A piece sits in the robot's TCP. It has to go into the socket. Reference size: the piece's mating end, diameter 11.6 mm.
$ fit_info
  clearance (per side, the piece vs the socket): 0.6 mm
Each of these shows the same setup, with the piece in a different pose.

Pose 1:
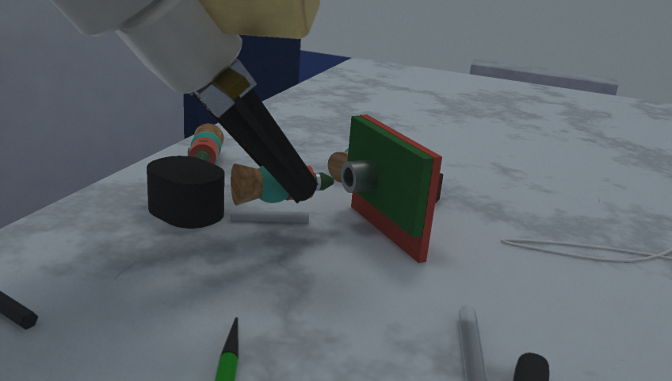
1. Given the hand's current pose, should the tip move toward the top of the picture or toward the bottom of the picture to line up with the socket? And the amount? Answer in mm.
1.2 mm up

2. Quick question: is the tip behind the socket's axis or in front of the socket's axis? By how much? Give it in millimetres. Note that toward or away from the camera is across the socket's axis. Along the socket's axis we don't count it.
1.7 mm behind

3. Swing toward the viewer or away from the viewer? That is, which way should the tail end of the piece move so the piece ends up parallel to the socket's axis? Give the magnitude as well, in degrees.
4° toward
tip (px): (332, 181)
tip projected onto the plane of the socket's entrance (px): (347, 179)

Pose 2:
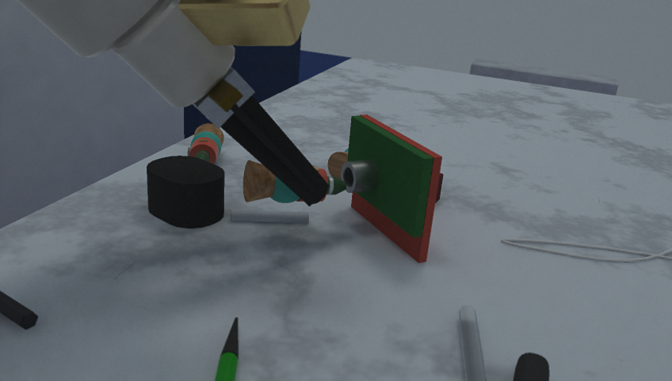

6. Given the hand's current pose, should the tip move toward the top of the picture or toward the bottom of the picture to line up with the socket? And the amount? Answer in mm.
5.5 mm up

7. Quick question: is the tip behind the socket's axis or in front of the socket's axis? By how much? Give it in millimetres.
4.7 mm in front

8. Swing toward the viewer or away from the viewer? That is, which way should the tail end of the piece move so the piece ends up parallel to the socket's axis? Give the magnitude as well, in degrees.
5° toward
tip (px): (345, 186)
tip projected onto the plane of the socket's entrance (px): (352, 185)

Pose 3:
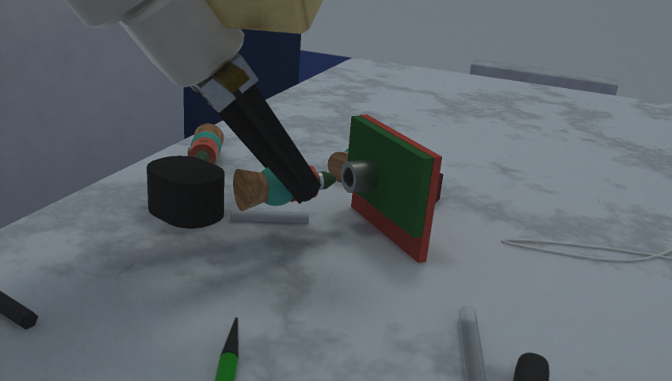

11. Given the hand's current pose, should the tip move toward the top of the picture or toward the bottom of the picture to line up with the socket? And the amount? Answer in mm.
0.0 mm

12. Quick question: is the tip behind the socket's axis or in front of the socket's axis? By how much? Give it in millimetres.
0.0 mm

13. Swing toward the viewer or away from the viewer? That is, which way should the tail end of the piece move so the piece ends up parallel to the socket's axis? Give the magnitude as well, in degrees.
0°
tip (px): (334, 179)
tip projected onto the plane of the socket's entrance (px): (348, 177)
